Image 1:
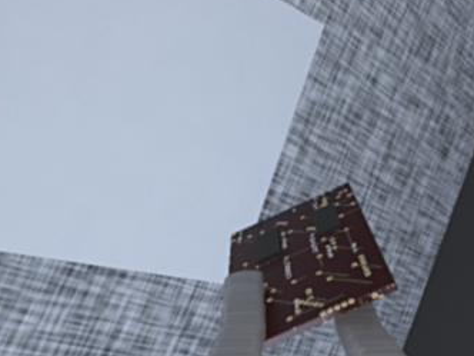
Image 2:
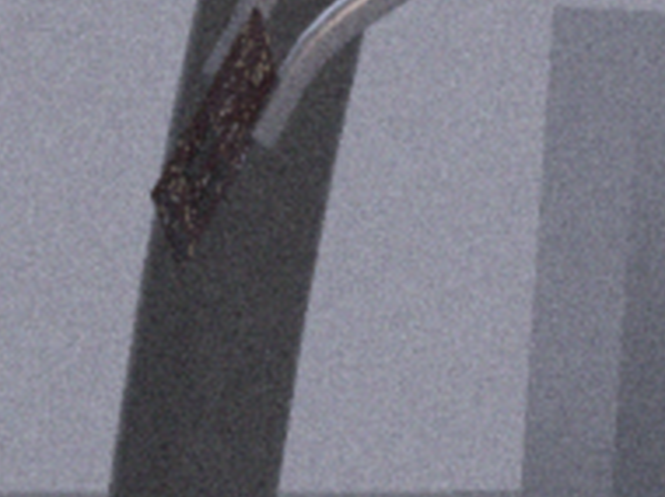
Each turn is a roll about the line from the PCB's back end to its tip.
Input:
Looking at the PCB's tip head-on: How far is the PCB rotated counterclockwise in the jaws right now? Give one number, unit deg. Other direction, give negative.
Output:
-24
